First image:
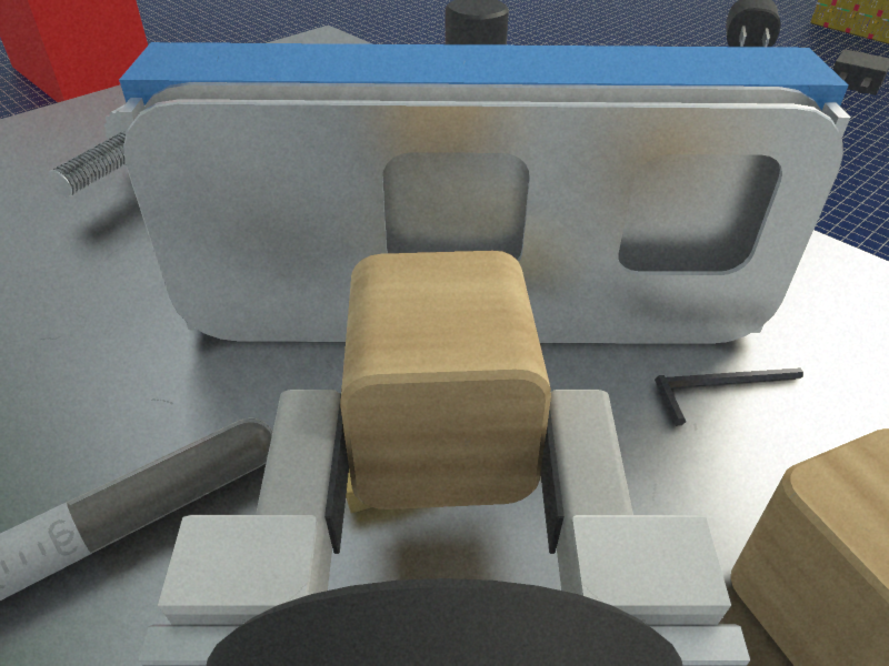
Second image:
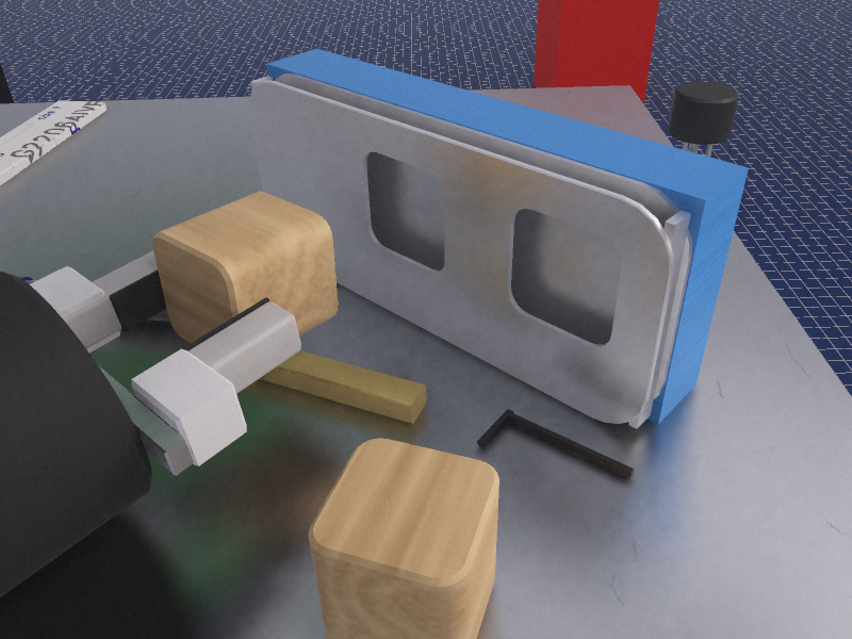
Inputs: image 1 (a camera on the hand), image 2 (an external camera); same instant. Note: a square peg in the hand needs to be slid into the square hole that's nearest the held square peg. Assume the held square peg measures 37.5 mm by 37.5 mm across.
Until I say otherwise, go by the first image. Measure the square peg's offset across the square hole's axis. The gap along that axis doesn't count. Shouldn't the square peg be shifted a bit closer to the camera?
No
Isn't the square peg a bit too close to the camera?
Yes
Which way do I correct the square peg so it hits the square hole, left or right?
right
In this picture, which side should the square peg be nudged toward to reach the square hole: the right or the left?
It should be nudged toward the right.
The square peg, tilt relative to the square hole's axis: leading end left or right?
left
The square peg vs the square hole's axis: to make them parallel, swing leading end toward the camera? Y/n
yes
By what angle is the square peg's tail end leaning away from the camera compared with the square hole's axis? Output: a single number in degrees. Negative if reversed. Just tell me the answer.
-2
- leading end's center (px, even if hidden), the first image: (437, 317)
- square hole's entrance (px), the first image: (455, 217)
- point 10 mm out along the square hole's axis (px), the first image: (455, 237)
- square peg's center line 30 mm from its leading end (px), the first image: (443, 411)
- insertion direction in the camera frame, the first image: [0.00, -0.67, 0.74]
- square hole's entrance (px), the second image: (403, 212)
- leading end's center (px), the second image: (297, 253)
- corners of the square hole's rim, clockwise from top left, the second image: (361, 146), (443, 177), (445, 278), (368, 243)
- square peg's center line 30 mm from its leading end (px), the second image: (223, 290)
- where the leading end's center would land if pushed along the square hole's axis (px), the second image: (393, 205)
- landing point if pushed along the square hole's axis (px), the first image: (438, 212)
